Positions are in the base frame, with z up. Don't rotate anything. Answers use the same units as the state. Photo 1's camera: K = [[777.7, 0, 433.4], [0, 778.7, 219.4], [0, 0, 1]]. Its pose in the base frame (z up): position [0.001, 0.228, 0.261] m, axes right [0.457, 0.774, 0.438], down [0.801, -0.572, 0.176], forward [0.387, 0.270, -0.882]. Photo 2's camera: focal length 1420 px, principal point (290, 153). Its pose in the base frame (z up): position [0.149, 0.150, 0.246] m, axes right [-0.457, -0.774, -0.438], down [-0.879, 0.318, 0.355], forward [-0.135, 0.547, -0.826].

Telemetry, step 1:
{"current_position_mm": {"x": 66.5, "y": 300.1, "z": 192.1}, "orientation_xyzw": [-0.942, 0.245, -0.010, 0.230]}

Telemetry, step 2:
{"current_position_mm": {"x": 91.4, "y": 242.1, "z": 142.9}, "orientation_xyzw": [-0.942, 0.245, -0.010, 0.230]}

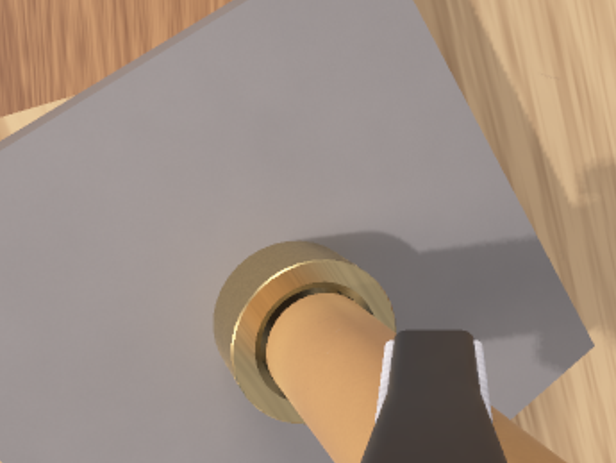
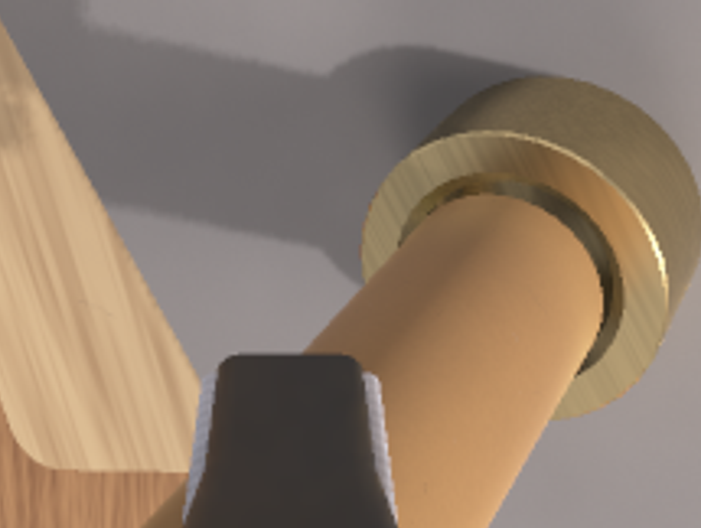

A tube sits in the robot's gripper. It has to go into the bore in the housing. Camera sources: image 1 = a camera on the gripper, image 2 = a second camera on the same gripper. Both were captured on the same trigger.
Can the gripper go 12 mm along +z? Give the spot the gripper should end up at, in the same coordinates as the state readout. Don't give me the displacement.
{"x": 91.4, "y": 242.1, "z": 154.9}
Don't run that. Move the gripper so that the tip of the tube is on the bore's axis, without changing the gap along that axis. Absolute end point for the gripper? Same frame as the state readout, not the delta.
{"x": 91.4, "y": 242.1, "z": 142.9}
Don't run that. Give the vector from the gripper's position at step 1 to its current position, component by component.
{"x": 24.9, "y": -58.0, "z": -49.2}
